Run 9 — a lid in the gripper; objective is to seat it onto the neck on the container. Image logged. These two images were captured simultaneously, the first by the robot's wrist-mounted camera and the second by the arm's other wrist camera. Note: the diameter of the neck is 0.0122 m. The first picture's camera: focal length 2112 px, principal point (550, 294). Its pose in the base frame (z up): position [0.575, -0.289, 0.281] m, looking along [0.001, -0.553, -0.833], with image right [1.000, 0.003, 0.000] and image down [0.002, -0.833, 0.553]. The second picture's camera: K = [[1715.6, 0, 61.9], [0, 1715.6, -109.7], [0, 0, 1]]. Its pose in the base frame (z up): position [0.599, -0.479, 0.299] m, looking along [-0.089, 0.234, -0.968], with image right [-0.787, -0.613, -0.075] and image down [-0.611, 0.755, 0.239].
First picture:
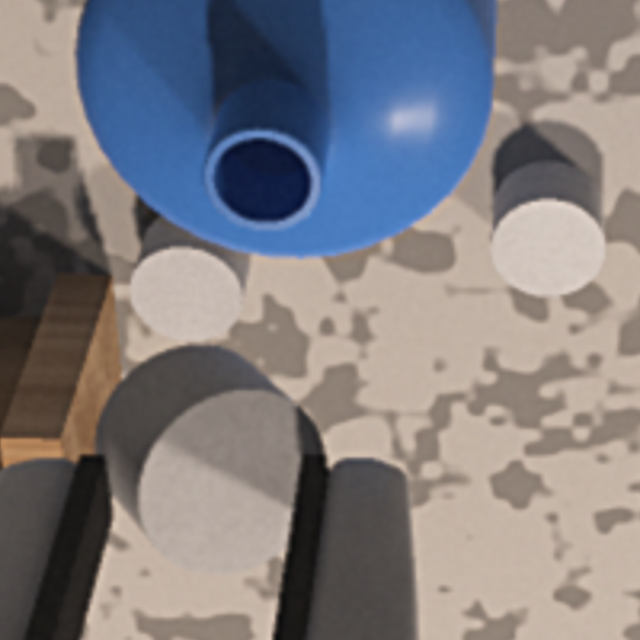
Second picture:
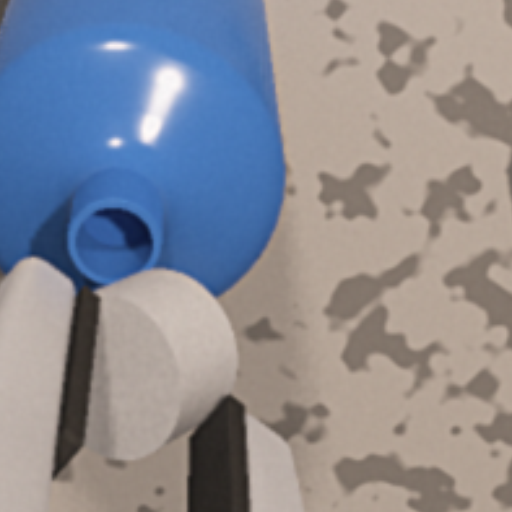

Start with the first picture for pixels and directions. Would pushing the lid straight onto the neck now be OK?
No. Tilt the lid's back end 25 degrees left and 20 degrees away from the camera, pivoting on its leading end. Shift the lid 2 mm right and 8 mm towards the camera. Then push it straight on.
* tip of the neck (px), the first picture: (262, 180)
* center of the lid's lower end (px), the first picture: (185, 432)
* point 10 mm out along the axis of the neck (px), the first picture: (250, 233)
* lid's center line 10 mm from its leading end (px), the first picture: (226, 474)
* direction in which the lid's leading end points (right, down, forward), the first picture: [-0.50, -0.32, 0.81]
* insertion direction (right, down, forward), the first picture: [0.00, -0.55, 0.83]
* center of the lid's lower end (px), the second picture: (169, 347)
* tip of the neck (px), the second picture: (114, 243)
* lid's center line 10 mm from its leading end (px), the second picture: (120, 371)
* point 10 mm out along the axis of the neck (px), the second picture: (110, 279)
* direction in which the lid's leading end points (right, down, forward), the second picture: [0.57, -0.04, 0.82]
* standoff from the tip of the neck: 32 mm
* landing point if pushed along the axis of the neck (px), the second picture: (173, 221)
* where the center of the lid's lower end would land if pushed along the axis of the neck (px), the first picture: (230, 241)
